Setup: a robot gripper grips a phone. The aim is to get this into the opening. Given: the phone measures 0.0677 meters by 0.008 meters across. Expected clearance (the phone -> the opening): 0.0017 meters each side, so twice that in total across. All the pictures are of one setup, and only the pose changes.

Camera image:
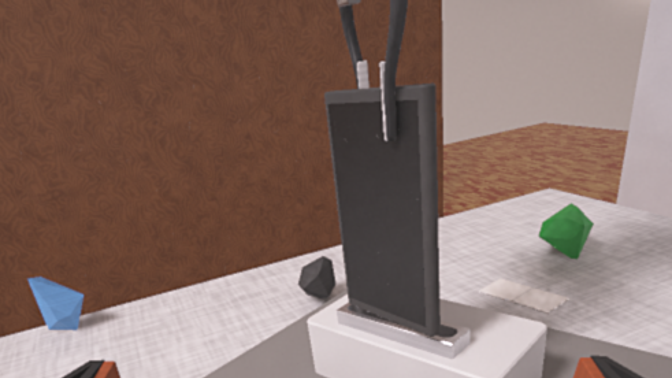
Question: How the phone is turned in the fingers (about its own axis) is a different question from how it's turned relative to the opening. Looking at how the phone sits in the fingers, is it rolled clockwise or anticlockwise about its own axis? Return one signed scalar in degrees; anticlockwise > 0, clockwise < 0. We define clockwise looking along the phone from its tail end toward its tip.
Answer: 23.1

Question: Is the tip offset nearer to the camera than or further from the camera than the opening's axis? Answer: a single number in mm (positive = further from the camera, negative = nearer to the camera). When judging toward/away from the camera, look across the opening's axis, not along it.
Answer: -5

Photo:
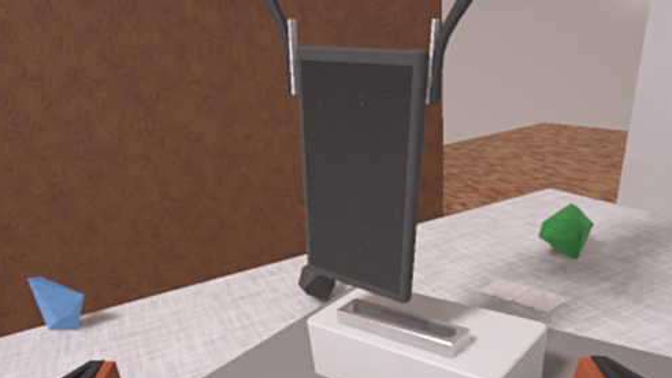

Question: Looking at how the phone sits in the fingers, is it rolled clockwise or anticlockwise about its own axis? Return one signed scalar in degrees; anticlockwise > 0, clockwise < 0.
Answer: -6.3

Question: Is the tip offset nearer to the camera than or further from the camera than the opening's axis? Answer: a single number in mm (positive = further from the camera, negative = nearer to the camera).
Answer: 6

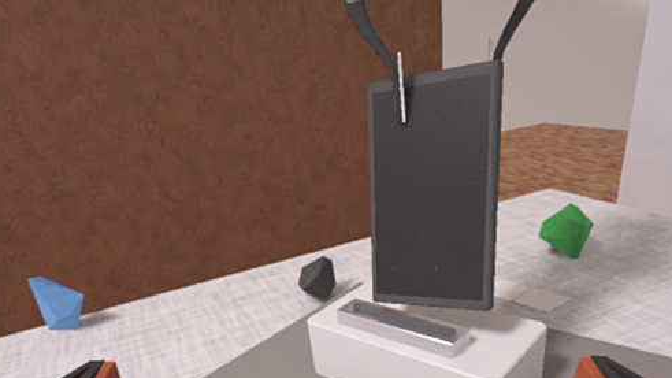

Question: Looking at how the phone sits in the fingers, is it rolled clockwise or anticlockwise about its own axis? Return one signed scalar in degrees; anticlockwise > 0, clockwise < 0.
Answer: -21.8

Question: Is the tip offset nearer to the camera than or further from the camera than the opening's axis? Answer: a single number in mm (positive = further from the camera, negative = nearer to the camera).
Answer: -4

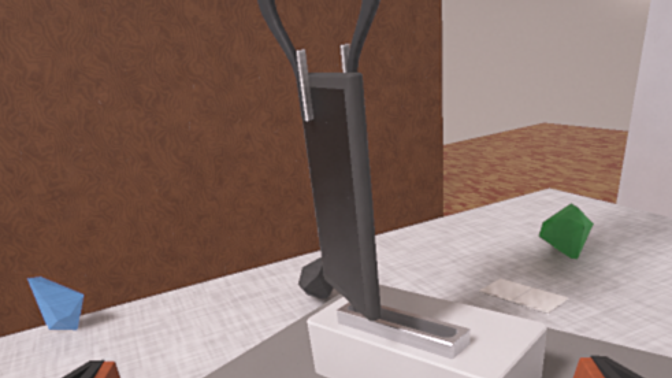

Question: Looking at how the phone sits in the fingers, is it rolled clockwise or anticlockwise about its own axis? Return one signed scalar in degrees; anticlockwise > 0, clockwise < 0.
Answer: -26.9

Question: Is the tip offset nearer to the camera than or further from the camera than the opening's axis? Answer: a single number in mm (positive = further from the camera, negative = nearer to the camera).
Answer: 10

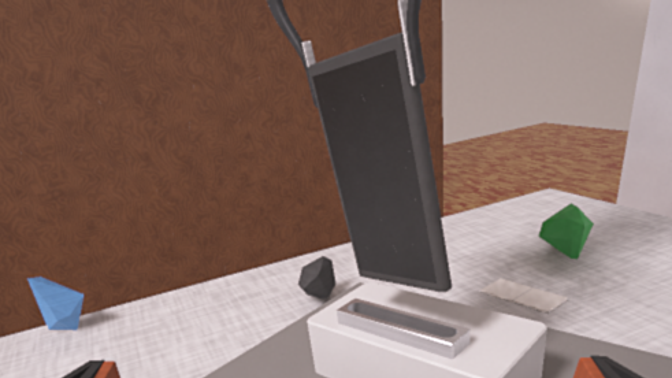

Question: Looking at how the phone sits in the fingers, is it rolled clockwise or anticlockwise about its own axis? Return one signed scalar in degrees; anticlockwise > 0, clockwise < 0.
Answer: 0.8

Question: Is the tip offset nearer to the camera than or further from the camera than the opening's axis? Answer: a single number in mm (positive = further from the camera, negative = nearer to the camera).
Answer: 4

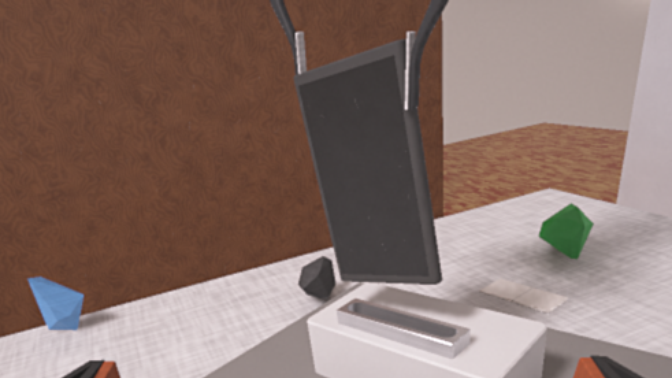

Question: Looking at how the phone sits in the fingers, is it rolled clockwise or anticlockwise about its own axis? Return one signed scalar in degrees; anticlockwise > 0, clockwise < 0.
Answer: 6.7

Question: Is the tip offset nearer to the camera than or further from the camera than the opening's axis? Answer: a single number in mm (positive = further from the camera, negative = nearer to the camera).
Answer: 14

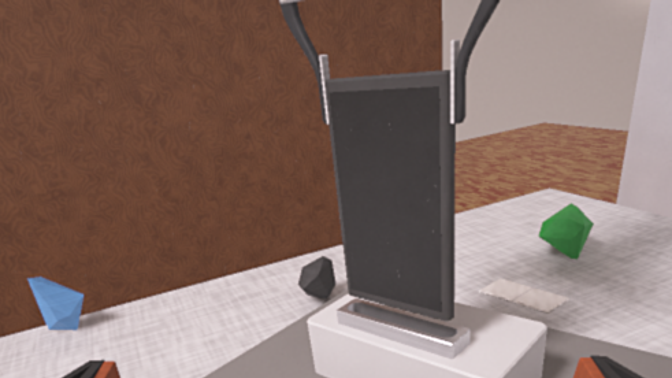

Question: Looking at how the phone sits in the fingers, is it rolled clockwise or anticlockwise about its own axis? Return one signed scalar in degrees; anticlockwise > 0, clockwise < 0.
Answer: 0.0

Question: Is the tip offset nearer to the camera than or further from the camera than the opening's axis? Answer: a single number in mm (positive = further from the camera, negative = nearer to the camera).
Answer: 0

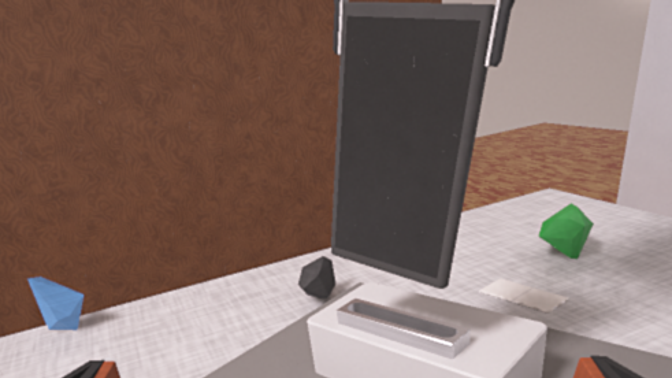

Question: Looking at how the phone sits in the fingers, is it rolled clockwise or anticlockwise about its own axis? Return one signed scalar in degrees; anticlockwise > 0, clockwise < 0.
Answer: 0.0

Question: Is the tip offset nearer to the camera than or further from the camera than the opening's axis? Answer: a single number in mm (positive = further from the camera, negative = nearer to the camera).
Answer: -9
